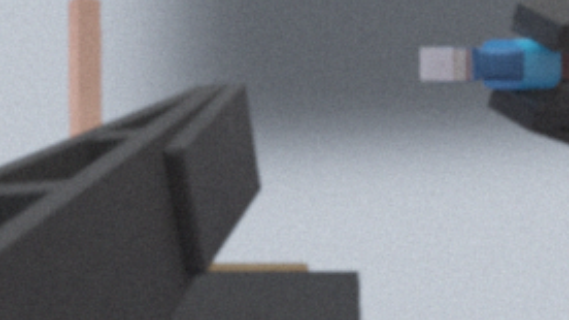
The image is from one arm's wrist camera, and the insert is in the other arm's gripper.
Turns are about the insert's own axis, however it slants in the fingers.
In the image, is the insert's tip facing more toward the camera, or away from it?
toward
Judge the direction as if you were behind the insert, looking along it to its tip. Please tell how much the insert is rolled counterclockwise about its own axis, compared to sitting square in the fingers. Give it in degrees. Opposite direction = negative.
-21.2
